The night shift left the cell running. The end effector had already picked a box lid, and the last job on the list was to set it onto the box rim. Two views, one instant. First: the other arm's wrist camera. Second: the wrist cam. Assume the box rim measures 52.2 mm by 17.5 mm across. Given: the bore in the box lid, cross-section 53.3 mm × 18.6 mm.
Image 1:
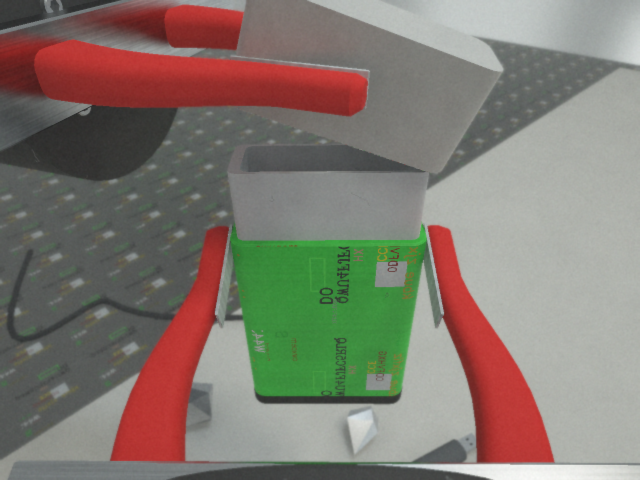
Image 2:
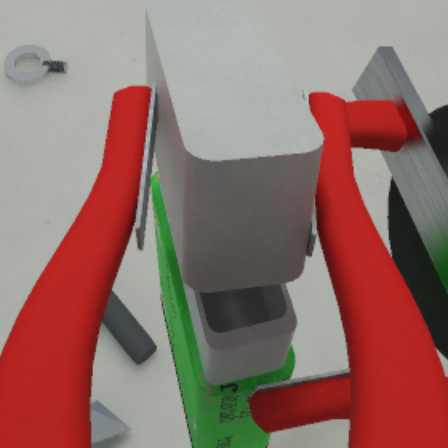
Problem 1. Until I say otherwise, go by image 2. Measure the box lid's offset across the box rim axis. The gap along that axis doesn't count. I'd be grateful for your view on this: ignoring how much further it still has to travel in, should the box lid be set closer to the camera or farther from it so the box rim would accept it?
closer
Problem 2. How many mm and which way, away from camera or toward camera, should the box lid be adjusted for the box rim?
3 mm toward the camera.
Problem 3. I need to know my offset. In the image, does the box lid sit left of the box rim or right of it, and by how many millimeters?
Left of it, 1 mm
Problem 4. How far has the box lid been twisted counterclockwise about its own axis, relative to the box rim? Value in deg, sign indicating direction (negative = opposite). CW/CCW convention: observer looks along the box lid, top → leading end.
-3.3
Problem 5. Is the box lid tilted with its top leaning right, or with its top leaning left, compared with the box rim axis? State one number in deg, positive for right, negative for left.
0.4
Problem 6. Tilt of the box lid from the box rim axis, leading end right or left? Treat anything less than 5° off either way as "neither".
neither
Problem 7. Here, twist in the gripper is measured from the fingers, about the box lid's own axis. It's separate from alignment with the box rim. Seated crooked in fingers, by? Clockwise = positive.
-13.2°
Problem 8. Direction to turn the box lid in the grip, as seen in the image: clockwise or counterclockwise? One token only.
clockwise
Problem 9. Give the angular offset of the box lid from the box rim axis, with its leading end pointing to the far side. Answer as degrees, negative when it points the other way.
-19.7
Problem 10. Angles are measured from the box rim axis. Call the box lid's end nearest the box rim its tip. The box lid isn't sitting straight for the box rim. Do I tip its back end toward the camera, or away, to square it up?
Toward
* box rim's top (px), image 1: (327,157)
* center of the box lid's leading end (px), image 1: (339,122)
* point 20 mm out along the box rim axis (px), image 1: (327,82)
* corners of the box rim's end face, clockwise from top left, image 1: (236,144), (419,142), (431,172), (225,173)
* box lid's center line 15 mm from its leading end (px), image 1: (361,66)
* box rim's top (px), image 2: (220,217)
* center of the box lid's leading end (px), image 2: (215,181)
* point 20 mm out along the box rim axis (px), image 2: (223,165)
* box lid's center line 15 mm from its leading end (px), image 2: (218,117)
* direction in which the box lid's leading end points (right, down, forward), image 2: [-0.05, 0.84, 0.54]
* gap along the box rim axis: 10 mm
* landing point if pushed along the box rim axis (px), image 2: (214,205)
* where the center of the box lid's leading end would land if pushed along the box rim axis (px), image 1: (339,156)
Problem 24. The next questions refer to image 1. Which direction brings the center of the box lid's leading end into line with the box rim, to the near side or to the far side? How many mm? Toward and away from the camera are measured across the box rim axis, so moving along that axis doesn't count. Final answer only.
1 mm to the near side
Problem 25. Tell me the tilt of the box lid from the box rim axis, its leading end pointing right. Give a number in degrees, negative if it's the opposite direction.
-18.8
